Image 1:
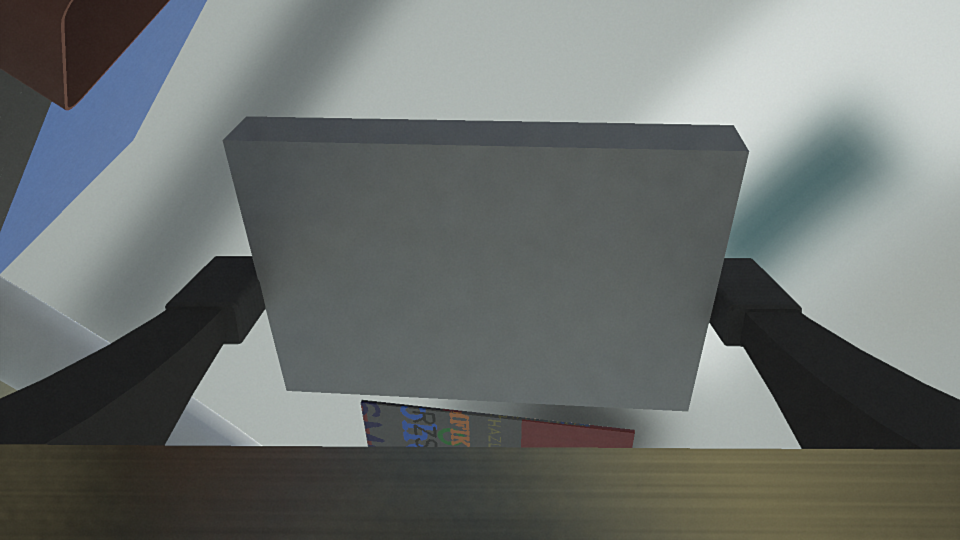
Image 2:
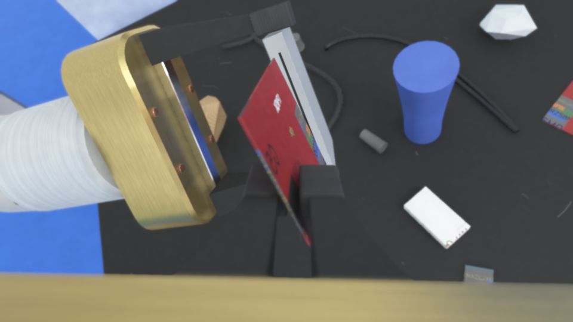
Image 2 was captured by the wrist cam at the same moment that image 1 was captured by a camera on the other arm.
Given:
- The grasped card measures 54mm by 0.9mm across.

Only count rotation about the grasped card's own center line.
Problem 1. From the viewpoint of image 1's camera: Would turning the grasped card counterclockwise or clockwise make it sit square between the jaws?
Counterclockwise

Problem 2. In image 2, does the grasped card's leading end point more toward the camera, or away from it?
Away

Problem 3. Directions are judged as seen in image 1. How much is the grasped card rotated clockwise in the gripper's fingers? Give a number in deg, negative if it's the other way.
27

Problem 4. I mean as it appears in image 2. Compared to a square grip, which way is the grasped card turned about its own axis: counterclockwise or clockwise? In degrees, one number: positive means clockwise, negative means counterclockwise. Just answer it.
-27
